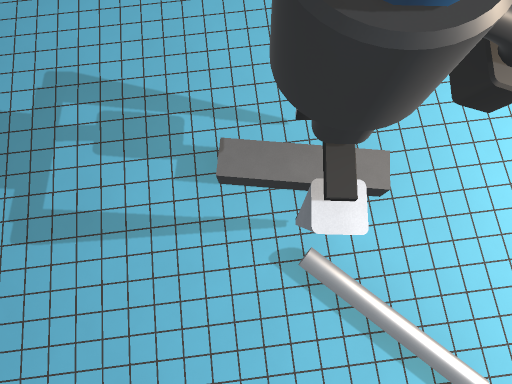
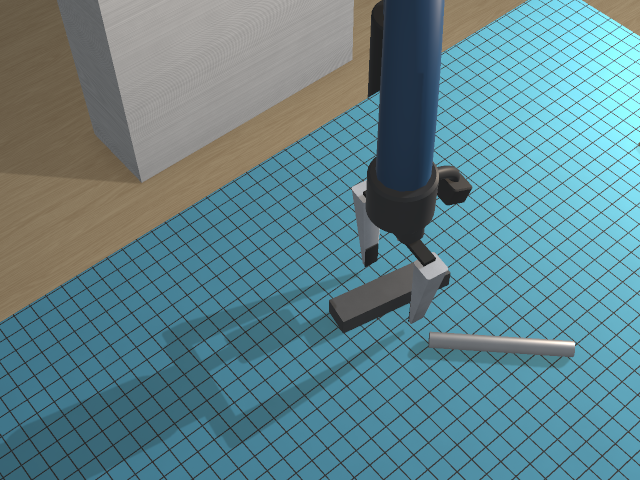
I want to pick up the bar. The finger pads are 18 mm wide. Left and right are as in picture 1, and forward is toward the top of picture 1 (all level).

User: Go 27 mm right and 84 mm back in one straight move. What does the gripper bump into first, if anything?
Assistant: The steel rod
